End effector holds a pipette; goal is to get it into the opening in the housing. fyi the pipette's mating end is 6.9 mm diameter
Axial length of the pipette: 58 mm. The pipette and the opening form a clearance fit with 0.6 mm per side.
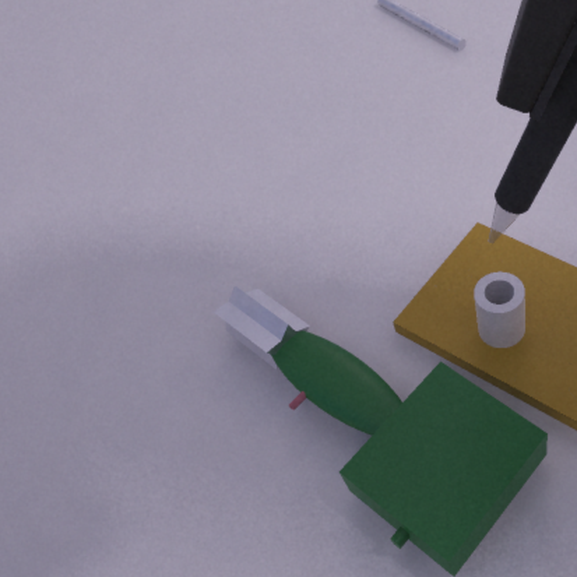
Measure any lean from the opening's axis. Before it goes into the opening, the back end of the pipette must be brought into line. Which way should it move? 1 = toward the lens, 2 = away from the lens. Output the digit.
2

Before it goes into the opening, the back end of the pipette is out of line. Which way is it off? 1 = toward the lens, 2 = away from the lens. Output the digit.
1

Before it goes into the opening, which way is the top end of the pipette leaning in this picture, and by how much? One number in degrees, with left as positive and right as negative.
-20°

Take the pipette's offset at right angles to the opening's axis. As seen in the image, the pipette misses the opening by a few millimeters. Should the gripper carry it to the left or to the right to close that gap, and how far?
To the right, 1.1 mm
